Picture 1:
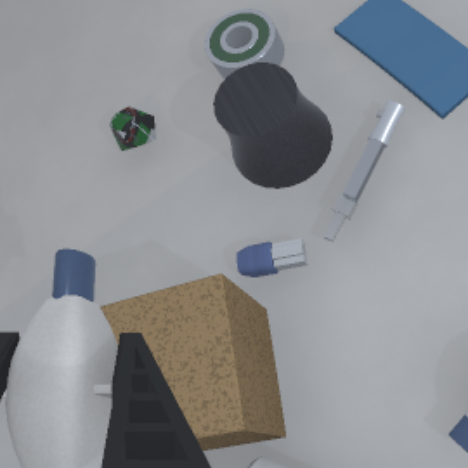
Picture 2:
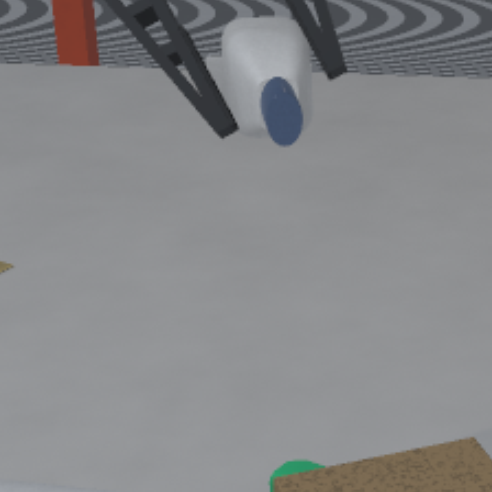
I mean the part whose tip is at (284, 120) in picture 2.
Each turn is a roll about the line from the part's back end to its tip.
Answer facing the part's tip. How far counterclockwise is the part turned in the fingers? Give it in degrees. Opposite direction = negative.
-26
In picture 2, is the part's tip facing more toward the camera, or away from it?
toward
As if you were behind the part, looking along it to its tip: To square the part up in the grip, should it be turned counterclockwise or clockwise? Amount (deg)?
clockwise, 26°
